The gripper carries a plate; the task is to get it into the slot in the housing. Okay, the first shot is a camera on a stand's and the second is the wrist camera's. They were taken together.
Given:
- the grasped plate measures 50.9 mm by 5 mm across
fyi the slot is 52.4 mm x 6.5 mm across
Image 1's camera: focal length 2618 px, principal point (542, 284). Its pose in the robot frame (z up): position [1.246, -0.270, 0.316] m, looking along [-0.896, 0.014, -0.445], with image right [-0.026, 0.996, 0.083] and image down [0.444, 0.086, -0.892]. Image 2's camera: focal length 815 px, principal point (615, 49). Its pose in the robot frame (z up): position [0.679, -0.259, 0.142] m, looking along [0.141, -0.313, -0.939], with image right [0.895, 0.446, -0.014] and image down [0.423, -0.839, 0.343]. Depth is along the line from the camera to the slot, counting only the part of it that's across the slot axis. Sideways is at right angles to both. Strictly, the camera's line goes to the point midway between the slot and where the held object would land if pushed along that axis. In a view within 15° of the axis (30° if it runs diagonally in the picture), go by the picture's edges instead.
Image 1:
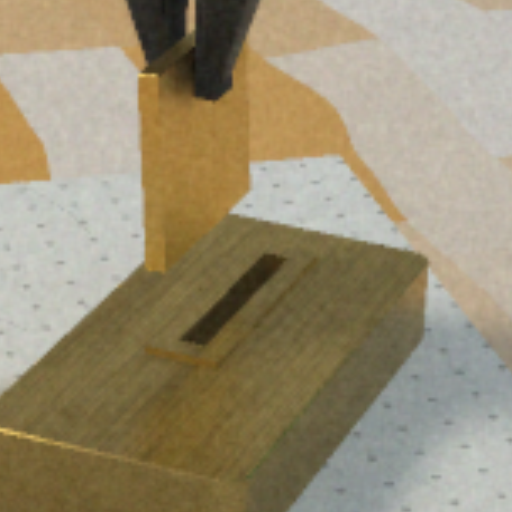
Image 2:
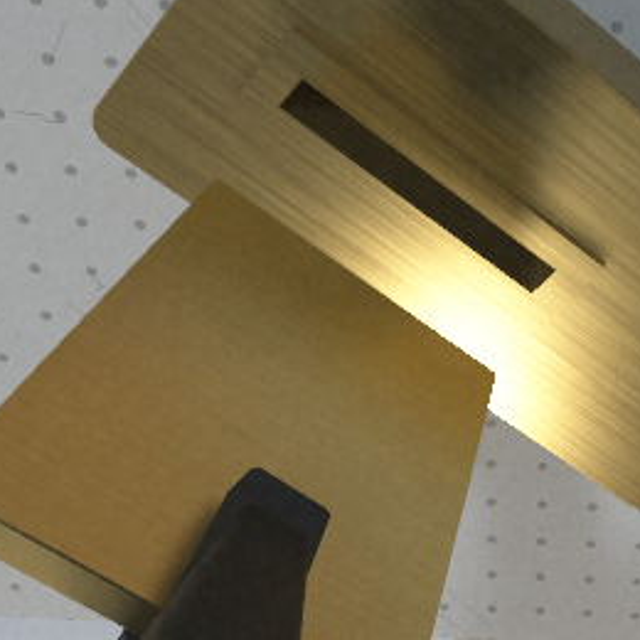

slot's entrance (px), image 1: (235, 297)
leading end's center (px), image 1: (199, 229)
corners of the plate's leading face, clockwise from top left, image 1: (145, 270), (231, 188), (250, 191), (165, 273)
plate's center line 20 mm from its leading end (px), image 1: (197, 153)
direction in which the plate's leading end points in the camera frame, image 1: [-0.03, 0.90, 0.43]
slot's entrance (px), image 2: (422, 191)
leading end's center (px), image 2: (354, 288)
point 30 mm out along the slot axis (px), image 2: (367, 308)
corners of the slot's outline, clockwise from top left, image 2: (301, 78), (556, 270), (531, 293), (278, 106)
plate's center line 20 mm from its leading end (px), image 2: (299, 392)
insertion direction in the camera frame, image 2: [0.01, -0.34, 0.94]
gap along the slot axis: 16.2 mm
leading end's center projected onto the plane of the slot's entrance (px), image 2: (384, 229)
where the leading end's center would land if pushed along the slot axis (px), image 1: (198, 288)
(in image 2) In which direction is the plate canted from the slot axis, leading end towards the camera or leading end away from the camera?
towards
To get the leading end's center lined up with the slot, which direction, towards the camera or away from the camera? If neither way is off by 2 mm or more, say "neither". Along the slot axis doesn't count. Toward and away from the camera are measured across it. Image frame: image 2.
towards
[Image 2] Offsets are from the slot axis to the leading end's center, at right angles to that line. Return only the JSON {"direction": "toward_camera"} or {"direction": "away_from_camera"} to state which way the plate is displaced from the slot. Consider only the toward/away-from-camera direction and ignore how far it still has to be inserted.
{"direction": "away_from_camera"}
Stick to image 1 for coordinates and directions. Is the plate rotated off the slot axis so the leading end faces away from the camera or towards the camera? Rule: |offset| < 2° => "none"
none
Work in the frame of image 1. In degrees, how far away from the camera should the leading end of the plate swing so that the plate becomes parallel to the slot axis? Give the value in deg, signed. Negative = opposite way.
1
